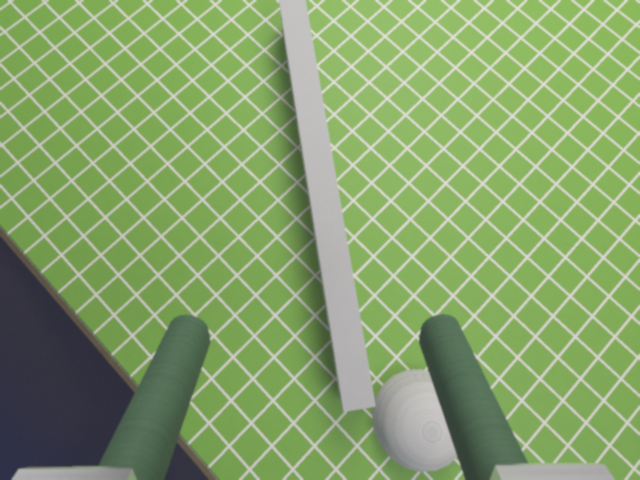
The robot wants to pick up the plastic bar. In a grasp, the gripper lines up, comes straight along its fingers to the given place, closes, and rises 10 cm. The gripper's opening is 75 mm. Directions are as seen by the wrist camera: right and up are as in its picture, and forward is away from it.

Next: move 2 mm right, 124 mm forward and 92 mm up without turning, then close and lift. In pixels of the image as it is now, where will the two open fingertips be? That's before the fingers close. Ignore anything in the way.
[265, 154] and [374, 154]

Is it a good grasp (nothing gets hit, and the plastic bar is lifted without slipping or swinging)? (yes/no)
yes
